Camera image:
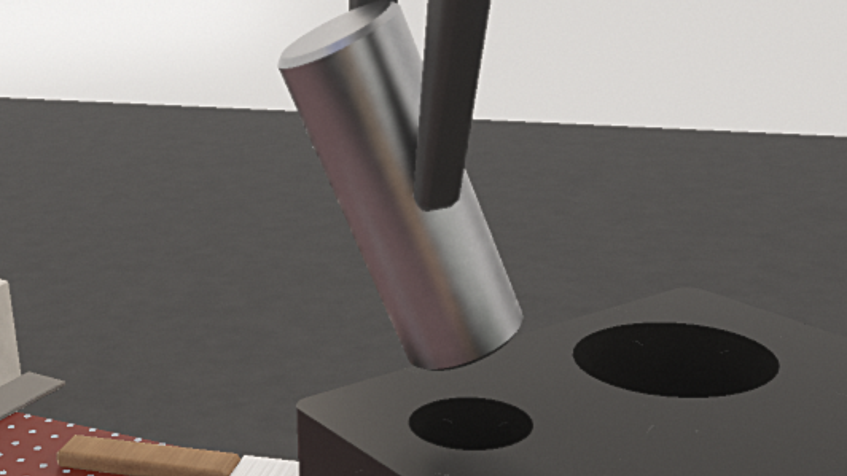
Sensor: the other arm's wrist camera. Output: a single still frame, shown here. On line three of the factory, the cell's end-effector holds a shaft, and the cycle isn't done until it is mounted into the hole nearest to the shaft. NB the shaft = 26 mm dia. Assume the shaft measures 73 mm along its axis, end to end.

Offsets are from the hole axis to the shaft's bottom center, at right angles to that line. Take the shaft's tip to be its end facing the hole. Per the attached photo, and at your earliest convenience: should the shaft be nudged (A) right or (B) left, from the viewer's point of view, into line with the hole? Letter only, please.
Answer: A
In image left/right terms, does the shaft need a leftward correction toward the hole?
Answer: No
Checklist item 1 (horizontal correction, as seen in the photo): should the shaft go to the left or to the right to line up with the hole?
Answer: Right
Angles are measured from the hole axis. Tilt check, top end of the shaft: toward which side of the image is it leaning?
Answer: Left
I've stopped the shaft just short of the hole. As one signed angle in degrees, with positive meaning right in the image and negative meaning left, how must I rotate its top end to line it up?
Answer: 22°
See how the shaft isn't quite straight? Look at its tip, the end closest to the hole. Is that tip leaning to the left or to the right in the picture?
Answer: Right
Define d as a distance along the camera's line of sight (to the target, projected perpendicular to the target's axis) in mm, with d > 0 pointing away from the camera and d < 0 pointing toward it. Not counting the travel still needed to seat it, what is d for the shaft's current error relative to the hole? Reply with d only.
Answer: 2.6
